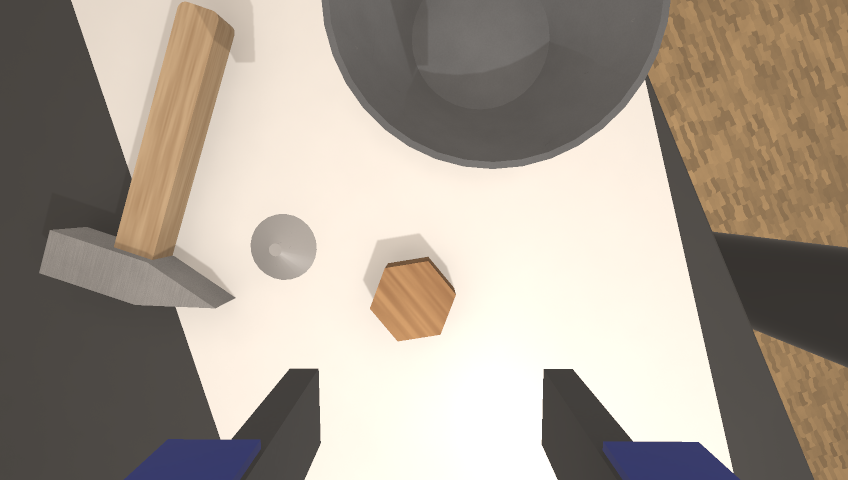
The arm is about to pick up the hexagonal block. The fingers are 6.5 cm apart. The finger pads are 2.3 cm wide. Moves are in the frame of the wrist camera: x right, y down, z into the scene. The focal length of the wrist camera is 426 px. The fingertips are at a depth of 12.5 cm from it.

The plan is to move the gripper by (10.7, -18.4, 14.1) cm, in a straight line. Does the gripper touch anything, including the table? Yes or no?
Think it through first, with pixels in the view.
Path of the gripper's tip: (430, 405) to (598, 23)
Height above the table: 16.0 cm to 0.0 cm
After 15.4 cm, a finger hits the bowl at (636, 90).
Answer: Yes
